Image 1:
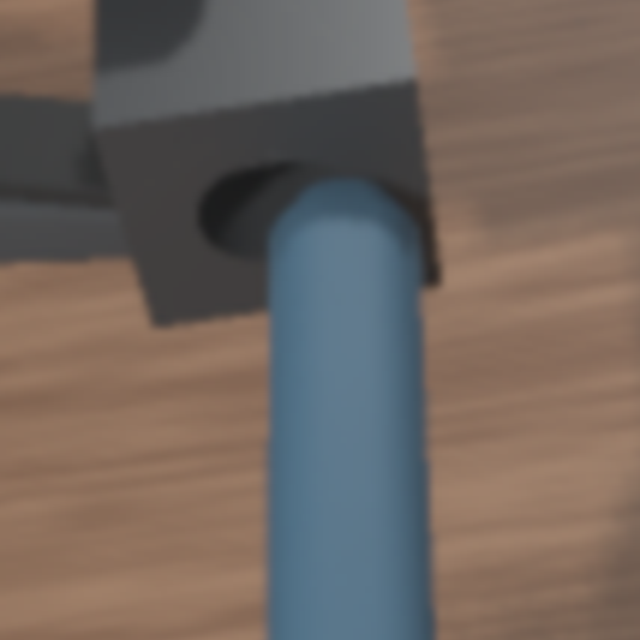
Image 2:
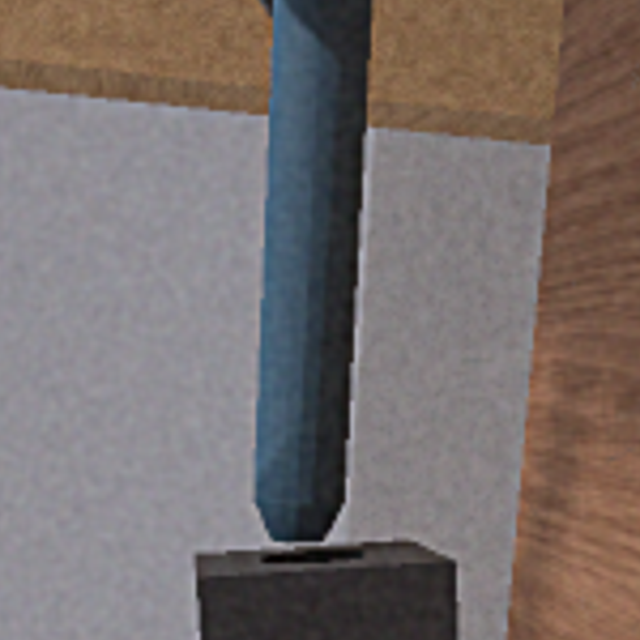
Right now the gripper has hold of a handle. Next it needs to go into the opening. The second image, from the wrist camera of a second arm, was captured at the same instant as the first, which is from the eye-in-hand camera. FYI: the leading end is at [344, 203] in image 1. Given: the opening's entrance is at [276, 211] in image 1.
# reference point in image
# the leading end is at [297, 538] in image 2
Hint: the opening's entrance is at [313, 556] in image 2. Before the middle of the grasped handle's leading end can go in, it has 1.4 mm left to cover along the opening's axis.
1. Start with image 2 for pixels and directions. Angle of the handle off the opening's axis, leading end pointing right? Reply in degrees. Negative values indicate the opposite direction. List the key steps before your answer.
Leading end at [297, 538]
30 mm back along its center line: [313, 221]
If it were straight, that would be at [278, 223]
The difference has a component of 34.5 px right
At about 10.61 px/mm, that's 34.5 / 10.61 = 3.3 mm
Its back end leans asin(3.3 / 30) = 6° that way, so its leading end points left
So: -6

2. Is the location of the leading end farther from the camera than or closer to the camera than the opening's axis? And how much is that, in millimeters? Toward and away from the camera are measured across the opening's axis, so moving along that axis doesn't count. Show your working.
Image 2: leading end at [297, 538], opening at [313, 556]
Image 1: leading end at [344, 203], opening at [276, 211]
Let g be the gap along the axis, d the offset away from image 2's camera, and s the offset to the right in image 2
s ≈ -1.4 mm
In image 2 it looks 1.8 mm out along the axis: 1.0 g + 0.09 d = 1.8
In image 1 it looks 5.5 mm across the axis (right is positive): 1.0 d + 0.03 s = 5.5
Solving: g = 1.3 mm, d = 5.5 mm
So: 5.5 mm farther

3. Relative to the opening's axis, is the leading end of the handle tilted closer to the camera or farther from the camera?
Farther

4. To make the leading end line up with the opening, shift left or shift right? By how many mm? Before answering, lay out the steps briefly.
Leading end at [297, 538], opening at [313, 556]
Gap along the axis ≈ 1.4 mm
Pushed straight in, it lands at [298, 552]
Its miss has a component of 15.0 px left
Scale that way ≈ 10.39 px/mm
Offset = 15.0 / 10.39 = 1.4 mm
So: 1.4 mm right

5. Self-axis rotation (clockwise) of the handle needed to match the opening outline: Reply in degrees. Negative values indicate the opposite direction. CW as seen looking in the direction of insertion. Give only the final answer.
-7
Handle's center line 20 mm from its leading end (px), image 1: [347, 403]
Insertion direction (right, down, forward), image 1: [-0.07, -0.79, 0.61]
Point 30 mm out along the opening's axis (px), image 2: [294, 229]
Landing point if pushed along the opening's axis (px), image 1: [342, 191]

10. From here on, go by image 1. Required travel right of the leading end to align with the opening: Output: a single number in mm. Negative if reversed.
-5.5

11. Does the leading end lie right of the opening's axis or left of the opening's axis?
Right

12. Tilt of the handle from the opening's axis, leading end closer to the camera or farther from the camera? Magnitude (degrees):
6° closer

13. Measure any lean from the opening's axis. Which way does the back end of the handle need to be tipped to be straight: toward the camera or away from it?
The back end needs to be tipped toward the camera.
